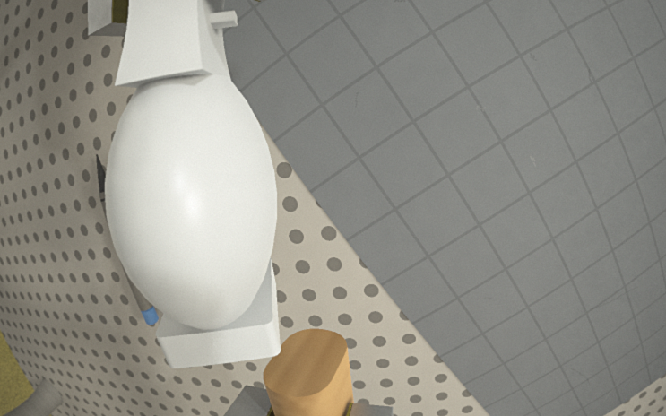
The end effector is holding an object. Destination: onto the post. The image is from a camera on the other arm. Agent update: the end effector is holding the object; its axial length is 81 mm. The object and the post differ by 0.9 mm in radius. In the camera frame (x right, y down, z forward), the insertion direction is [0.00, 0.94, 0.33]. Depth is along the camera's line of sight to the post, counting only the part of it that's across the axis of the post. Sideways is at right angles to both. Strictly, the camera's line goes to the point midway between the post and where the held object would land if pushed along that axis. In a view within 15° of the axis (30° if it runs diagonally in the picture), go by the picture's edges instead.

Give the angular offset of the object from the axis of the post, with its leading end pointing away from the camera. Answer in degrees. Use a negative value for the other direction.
-1
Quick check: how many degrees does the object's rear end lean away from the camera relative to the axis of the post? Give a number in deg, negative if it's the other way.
1
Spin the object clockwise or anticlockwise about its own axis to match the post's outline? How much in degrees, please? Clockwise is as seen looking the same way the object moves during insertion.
Clockwise, 30 degrees
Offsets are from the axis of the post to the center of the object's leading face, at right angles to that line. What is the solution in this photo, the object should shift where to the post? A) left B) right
B
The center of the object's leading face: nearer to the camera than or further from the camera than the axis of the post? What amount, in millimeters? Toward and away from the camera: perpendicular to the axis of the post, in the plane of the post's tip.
Further, 12.4 mm
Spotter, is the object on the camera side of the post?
No
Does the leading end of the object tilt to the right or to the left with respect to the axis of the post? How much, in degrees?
Right, 1 degree
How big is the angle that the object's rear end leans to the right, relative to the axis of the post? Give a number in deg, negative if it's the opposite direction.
-1
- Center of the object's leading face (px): [228, 320]
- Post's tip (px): [306, 359]
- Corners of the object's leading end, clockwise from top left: [191, 293], [276, 282], [281, 356], [167, 370]
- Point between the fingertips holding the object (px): [184, 9]
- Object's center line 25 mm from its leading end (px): [203, 220]
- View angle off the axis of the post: 50 degrees
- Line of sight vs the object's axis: 59 degrees
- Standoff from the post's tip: 6.4 mm
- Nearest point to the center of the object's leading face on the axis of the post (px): [302, 337]
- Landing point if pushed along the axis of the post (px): [234, 341]
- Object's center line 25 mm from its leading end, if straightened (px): [205, 221]
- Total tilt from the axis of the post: 2 degrees
